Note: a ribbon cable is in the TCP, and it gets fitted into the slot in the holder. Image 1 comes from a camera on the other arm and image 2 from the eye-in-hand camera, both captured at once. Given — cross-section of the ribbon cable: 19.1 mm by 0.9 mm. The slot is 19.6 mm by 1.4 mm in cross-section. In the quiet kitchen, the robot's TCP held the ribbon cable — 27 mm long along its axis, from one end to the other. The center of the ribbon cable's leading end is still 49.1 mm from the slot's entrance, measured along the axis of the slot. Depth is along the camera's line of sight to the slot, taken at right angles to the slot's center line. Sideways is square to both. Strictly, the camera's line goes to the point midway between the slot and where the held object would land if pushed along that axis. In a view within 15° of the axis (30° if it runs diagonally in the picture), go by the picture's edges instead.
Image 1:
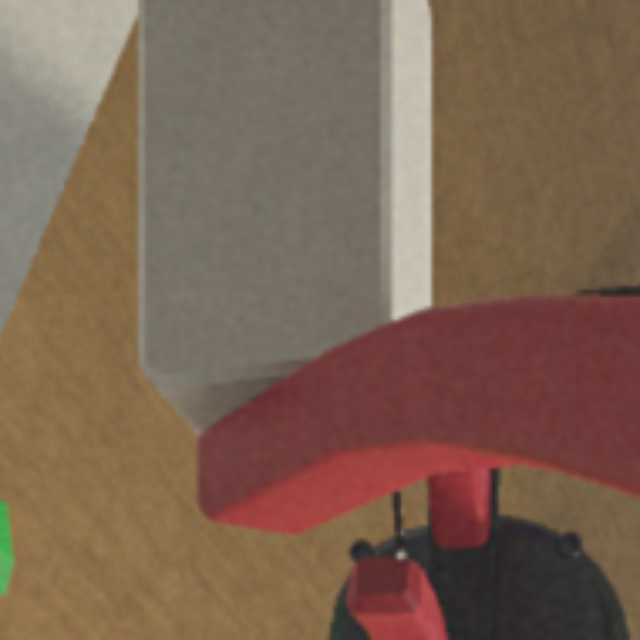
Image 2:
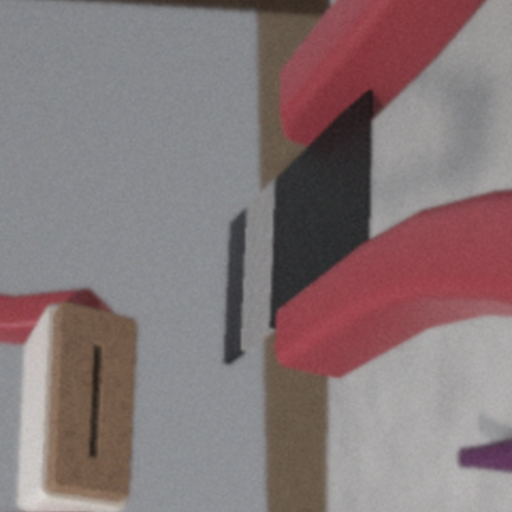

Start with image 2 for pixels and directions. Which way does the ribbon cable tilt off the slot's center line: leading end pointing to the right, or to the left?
left

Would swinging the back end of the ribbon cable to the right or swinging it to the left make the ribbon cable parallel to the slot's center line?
left

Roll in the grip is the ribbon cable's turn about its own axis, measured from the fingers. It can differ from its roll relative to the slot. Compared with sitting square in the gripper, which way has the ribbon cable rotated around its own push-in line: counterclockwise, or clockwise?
It has rotated clockwise, by 6 degrees.

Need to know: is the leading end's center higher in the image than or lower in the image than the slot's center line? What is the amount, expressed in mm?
0 mm

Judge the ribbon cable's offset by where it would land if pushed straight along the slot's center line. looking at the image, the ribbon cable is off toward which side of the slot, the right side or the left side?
the right side

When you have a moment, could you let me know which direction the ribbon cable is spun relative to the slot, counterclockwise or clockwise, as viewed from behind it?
Clockwise

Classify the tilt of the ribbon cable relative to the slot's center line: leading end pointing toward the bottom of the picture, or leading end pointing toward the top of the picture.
down

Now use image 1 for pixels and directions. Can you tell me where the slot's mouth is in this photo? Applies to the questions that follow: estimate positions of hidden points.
[336, 270]

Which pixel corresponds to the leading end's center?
[393, 463]

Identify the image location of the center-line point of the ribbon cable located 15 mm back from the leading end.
[396, 486]

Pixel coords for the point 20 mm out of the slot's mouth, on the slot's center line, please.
[379, 365]

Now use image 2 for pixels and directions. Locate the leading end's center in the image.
[229, 293]

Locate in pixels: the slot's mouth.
[96, 400]

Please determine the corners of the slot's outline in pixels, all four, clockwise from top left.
[95, 343], [103, 345], [98, 457], [89, 455]

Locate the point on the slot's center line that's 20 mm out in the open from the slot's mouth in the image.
[132, 363]

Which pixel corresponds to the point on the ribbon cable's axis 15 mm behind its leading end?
[300, 230]

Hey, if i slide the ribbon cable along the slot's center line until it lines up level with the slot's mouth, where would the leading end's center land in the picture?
[115, 403]

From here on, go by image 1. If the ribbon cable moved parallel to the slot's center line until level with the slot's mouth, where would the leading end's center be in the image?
[295, 273]

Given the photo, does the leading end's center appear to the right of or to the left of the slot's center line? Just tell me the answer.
left

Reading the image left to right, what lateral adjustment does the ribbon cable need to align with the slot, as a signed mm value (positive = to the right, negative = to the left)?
+3 mm
